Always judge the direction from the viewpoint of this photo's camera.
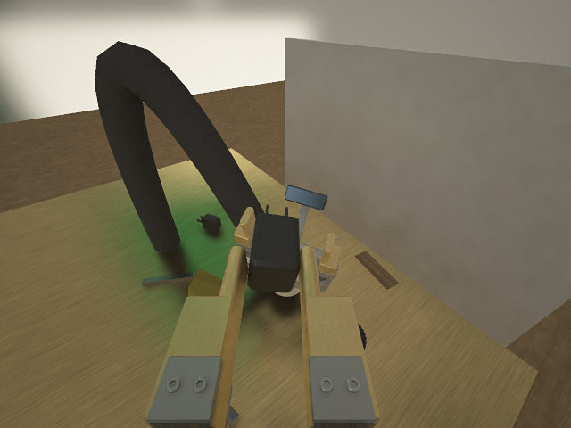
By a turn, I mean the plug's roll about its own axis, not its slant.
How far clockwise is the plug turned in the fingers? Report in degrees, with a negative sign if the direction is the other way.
9
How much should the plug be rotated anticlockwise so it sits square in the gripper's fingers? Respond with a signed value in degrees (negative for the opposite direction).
9
